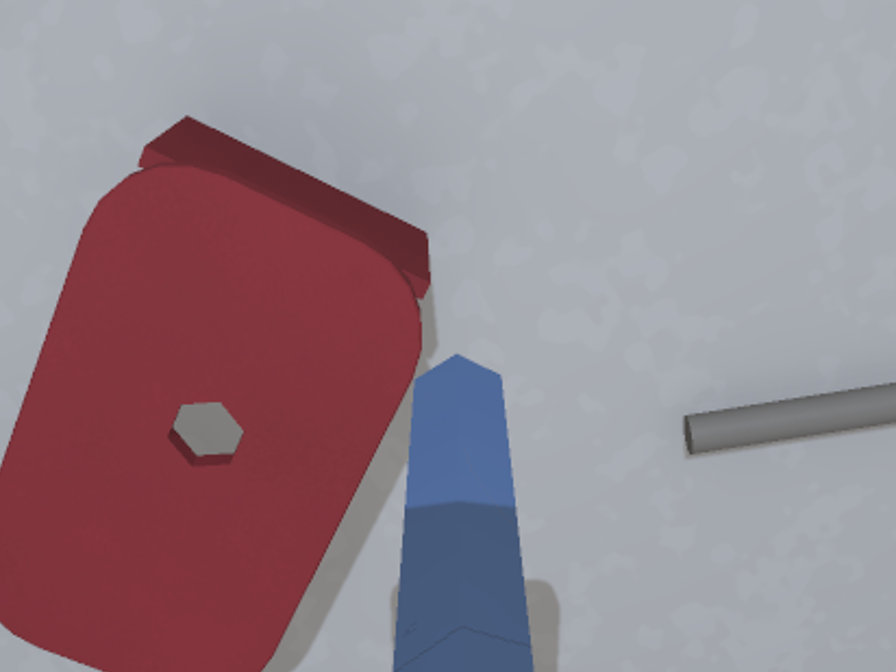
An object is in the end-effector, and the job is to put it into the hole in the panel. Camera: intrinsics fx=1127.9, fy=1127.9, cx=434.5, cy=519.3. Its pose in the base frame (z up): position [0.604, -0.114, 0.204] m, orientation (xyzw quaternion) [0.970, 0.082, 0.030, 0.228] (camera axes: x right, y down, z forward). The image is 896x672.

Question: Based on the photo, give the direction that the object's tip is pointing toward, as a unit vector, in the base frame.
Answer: [0.03, 0.04, -1.00]
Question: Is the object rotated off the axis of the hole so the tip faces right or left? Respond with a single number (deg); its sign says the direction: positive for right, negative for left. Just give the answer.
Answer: 1
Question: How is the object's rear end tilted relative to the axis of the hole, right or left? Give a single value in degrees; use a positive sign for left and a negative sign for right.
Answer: 1
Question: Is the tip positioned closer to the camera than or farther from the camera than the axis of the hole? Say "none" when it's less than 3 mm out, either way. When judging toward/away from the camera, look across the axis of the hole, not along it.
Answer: closer
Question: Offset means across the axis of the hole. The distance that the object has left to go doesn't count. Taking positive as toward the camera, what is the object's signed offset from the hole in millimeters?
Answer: +30.0 mm
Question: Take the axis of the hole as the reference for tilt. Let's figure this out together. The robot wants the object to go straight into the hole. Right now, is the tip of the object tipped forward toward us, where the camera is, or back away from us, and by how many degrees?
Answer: Forward toward us, 2 degrees.
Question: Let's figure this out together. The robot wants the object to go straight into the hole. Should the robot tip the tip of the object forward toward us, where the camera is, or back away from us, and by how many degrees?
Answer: Back away from us, 2 degrees.
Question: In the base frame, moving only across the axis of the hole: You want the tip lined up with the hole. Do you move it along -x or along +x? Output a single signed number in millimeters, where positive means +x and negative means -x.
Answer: -33.4
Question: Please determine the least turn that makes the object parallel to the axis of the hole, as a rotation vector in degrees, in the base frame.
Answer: [-2, 1, 0]
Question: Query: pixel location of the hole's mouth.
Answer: (205, 434)
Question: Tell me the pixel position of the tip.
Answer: (458, 400)
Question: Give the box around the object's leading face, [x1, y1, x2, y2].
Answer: [414, 356, 502, 443]
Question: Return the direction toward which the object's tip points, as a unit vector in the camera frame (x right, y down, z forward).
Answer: [0.01, -0.48, 0.88]
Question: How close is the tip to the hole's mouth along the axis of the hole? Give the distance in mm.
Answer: 43.6 mm
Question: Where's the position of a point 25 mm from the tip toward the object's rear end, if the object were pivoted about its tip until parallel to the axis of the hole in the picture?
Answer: (469, 494)
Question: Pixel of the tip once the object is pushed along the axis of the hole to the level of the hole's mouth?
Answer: (447, 296)
